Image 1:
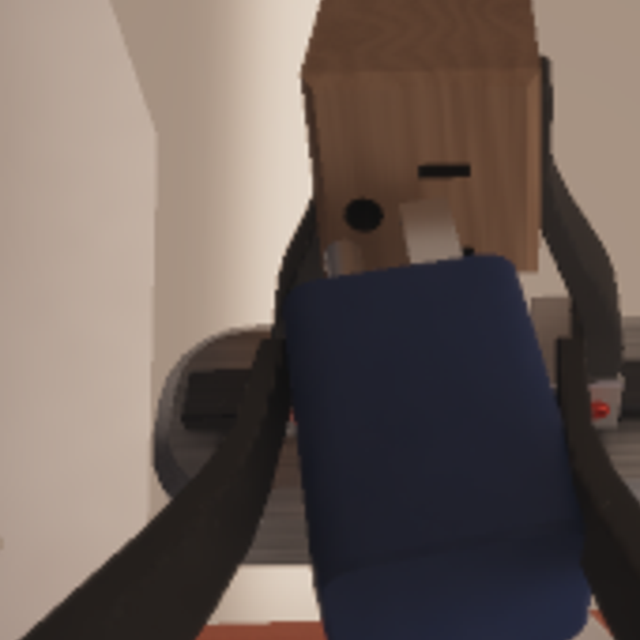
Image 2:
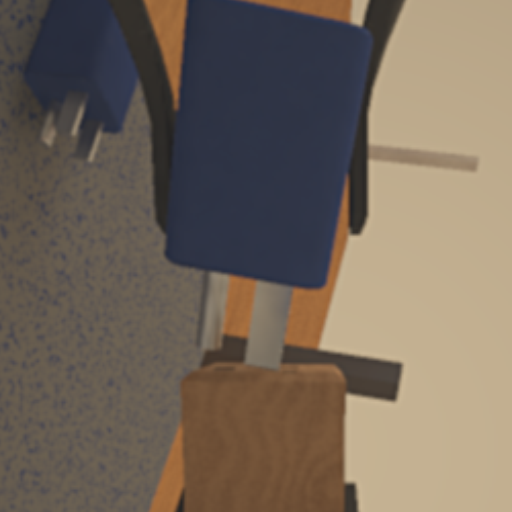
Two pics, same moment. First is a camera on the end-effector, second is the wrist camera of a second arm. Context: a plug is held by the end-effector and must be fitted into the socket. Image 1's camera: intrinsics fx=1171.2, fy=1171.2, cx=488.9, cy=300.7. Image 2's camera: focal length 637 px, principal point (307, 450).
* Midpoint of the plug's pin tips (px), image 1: (386, 243)
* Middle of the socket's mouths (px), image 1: (407, 214)
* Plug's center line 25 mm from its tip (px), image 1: (416, 390)
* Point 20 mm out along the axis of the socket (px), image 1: (401, 301)
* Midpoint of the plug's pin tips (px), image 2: (238, 353)
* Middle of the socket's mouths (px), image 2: (254, 368)
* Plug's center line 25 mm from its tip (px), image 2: (257, 217)
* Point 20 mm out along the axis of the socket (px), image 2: (253, 263)
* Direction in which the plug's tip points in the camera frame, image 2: [-0.18, 0.90, 0.39]
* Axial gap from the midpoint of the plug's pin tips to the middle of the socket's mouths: 3.0 mm
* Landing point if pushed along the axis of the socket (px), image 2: (238, 369)
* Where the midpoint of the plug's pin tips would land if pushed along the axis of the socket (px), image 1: (387, 231)

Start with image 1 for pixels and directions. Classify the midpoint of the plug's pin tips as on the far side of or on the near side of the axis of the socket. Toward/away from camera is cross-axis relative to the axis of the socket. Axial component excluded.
Far side

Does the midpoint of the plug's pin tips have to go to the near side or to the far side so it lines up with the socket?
Near side

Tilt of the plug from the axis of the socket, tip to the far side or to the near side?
Near side

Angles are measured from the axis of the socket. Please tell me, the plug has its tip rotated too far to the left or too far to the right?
Too far to the left.

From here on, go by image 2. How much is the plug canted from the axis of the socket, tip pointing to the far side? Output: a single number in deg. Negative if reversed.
13.7

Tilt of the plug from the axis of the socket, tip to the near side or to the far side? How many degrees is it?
Far side, 13.7 deg
